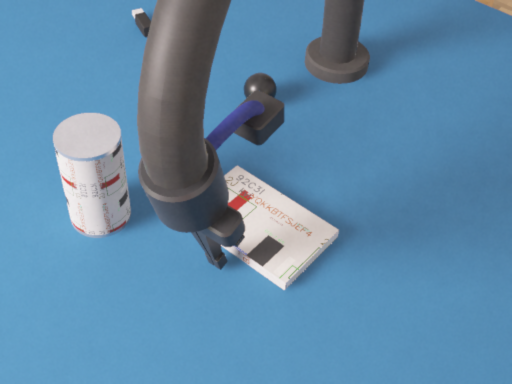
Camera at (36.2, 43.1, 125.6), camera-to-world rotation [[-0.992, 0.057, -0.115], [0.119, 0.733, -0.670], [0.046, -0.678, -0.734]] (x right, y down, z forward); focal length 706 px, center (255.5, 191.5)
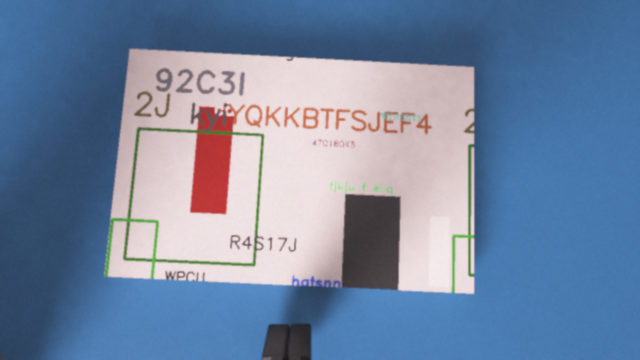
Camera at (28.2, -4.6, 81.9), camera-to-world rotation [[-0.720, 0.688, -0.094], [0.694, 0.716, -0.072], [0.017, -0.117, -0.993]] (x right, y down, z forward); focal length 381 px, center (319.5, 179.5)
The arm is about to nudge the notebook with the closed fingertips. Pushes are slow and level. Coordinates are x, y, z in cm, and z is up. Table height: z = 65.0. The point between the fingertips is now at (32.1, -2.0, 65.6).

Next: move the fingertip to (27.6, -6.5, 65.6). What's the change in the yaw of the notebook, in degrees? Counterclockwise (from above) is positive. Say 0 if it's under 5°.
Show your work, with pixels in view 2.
The push goes from (289, 337) to (293, 182).
In view 2, it goes mostly up.
The center of mass is at (297, 169).
The push's line passes through the center of mass.
Pushing up, through the center of mass, slides it with almost no turn.
Answer: 0
